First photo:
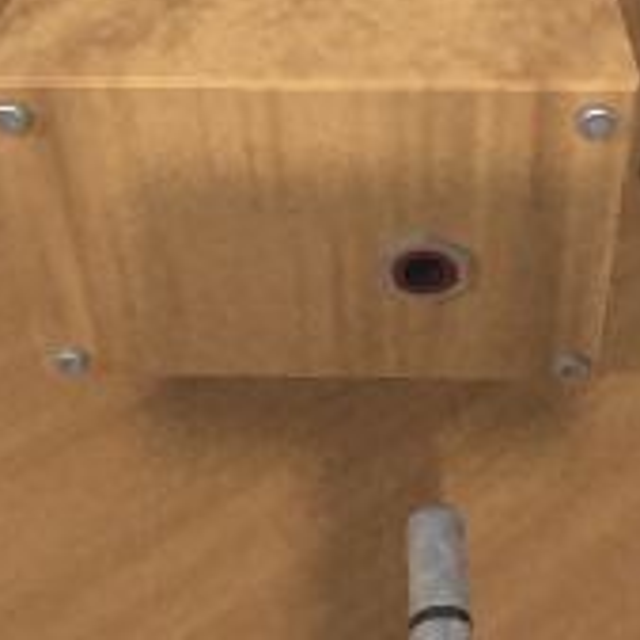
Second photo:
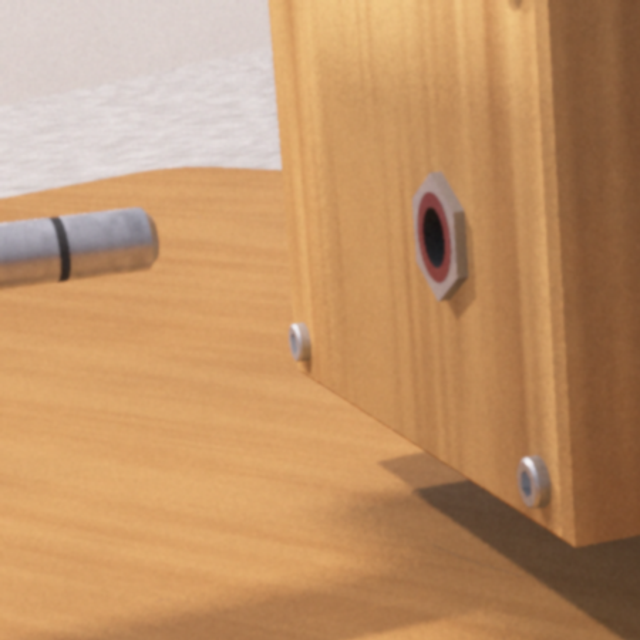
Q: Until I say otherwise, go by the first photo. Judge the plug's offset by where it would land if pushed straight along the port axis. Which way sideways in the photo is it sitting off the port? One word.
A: right
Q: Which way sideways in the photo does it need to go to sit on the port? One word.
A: left
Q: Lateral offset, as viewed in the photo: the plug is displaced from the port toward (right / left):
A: Right
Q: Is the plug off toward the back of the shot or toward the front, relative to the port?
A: Toward the front
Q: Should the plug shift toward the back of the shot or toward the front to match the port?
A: Toward the back
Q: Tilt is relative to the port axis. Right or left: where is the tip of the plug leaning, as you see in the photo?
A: left
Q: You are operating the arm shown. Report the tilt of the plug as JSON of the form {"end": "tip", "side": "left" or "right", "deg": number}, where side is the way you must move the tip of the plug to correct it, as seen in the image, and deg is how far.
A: {"end": "tip", "side": "right", "deg": 3}
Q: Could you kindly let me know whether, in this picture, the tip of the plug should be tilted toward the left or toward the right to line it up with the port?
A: The tip should be tilted toward the right.
